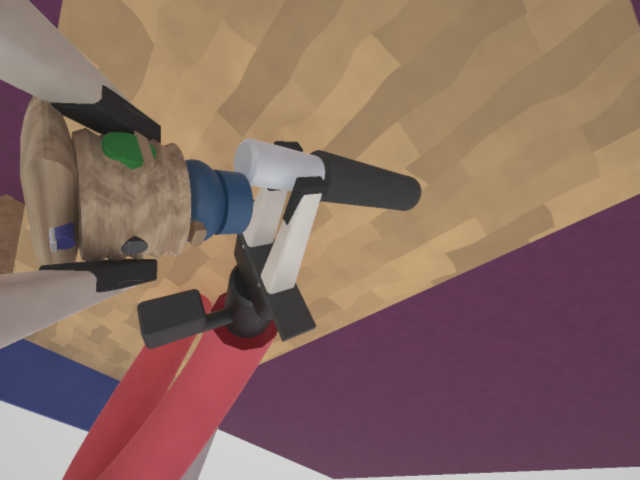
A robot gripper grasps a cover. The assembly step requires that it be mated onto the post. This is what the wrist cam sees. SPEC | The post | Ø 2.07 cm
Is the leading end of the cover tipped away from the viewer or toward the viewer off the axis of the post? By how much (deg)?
1 degree away
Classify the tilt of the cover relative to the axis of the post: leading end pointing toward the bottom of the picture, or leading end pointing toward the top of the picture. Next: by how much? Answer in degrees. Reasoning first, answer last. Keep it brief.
Leading end at [238, 203]
50 mm back along its center line: [93, 198]
If it were straight, that would be at [93, 191]
The difference has a component of 6.4 px toward the bottom of the picture
At about 3.11 px/mm, that's 6.4 / 3.11 = 2.1 mm
Its tail end leans asin(2.1 / 50) = 2° that way, so its leading end points toward the top of the picture
Final answer: 2 degrees up
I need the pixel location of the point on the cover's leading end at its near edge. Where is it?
[253, 207]
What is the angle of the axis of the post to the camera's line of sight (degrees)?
63
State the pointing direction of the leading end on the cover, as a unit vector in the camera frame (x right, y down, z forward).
[0.72, -0.06, 0.69]
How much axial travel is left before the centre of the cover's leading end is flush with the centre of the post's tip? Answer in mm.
1.2 mm
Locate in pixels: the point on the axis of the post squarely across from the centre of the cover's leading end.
[239, 160]
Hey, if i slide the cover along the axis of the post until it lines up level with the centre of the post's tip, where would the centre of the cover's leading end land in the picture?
[240, 203]
